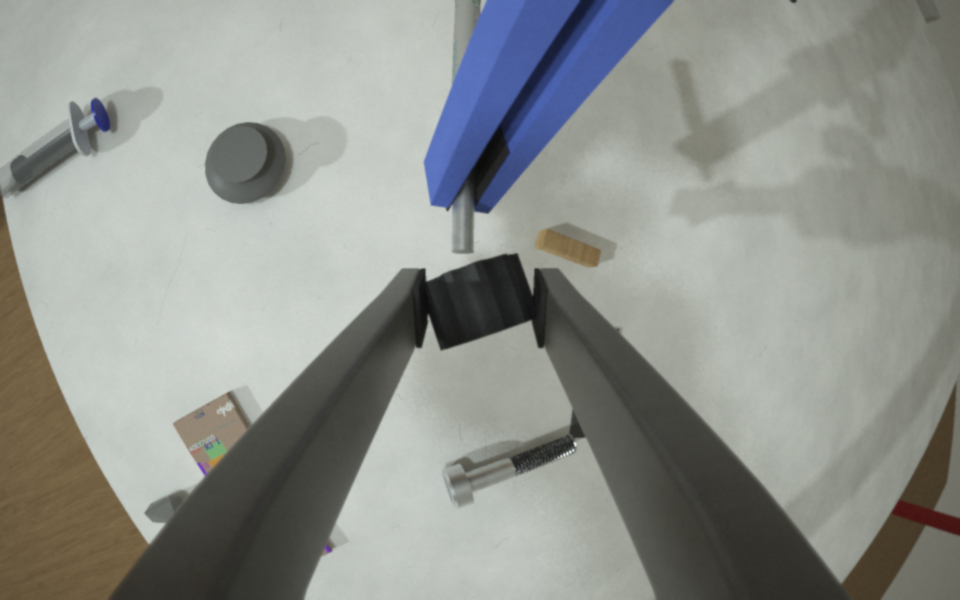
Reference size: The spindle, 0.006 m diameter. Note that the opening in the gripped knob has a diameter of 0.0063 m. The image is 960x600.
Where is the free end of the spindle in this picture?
(462, 251)

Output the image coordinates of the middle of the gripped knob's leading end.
(468, 271)

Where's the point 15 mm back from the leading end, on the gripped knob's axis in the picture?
(487, 324)

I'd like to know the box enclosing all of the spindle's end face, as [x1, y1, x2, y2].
[451, 249, 474, 254]

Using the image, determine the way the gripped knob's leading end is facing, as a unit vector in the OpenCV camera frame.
[-0.32, -0.94, 0.06]

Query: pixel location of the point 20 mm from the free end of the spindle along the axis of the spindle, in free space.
(461, 328)

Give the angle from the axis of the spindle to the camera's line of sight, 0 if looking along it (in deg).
79°

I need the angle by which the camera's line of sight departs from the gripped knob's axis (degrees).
83°

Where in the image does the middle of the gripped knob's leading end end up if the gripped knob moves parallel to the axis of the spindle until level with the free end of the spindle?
(469, 253)

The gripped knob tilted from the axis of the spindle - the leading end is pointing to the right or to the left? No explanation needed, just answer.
Left

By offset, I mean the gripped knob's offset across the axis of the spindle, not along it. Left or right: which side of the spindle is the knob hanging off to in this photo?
right

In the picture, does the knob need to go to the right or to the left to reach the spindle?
It needs to go to the left.

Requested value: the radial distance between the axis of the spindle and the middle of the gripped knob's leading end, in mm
3.1 mm
